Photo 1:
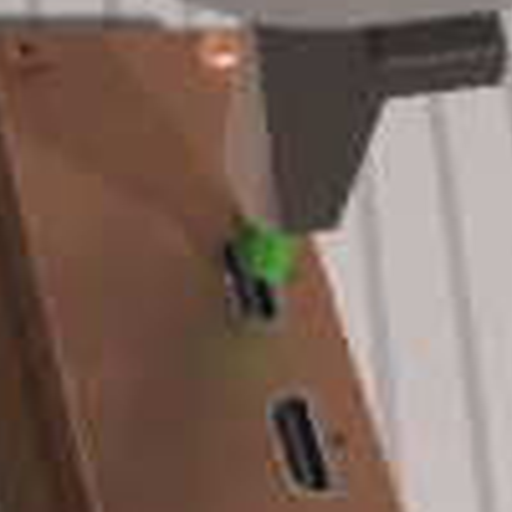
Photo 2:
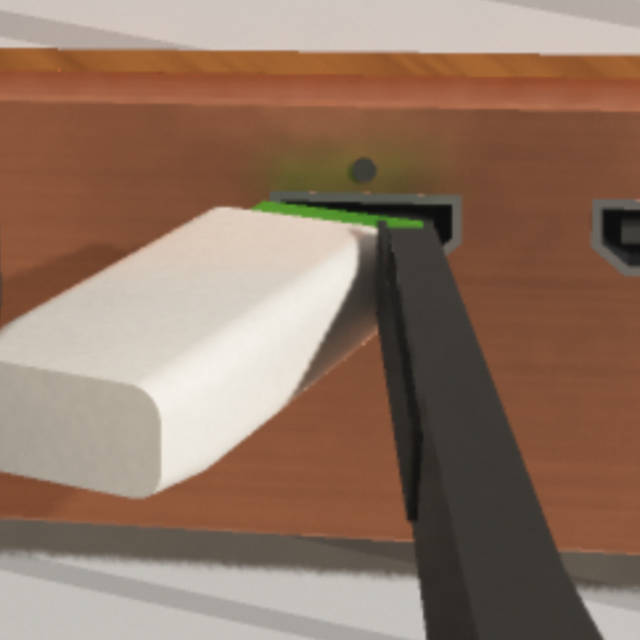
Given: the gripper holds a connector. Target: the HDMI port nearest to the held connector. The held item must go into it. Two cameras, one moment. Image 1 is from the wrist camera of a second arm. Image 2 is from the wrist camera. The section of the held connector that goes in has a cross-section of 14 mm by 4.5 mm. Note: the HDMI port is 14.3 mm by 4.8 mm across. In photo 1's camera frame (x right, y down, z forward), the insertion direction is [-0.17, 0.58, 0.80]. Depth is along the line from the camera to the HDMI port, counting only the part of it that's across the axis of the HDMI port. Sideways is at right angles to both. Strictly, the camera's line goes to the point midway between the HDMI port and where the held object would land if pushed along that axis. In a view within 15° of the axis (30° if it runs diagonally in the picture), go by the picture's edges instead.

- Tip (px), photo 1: (255, 252)
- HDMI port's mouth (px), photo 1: (249, 278)
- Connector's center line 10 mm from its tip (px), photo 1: (266, 188)
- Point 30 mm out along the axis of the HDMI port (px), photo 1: (303, 122)
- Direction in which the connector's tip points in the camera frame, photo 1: [-0.10, 0.77, 0.63]
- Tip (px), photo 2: (342, 236)
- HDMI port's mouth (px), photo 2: (365, 230)
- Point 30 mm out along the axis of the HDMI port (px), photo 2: (313, 344)
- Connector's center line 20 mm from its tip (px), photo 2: (236, 307)
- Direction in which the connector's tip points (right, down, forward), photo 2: [0.45, -0.25, 0.85]
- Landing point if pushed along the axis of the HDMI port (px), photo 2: (348, 225)
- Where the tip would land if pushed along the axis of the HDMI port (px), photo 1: (249, 269)

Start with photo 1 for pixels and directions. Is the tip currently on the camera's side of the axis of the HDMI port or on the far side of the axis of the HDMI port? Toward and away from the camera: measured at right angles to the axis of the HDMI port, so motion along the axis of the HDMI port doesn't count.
Far side

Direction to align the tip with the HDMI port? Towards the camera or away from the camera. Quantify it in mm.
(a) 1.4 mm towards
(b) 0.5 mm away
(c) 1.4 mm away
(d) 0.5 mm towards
a

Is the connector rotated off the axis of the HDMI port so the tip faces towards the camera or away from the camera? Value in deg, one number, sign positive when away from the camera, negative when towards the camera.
-13

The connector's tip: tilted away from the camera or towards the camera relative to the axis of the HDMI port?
Towards

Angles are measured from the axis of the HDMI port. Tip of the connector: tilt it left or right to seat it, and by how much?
Left by 8°

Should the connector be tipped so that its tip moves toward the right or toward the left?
Its tip should move toward the left.

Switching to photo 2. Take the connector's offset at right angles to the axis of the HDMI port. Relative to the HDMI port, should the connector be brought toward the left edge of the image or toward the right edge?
It should be brought toward the right edge.

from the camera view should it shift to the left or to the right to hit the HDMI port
to the right
